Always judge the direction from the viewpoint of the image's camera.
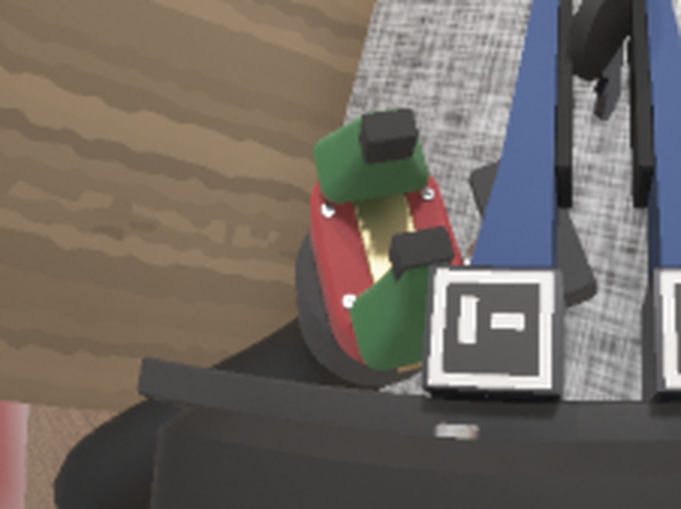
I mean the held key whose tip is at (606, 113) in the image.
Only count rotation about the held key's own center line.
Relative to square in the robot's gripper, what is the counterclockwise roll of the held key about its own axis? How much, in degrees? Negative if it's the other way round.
-30.9

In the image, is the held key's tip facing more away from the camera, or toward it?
Away
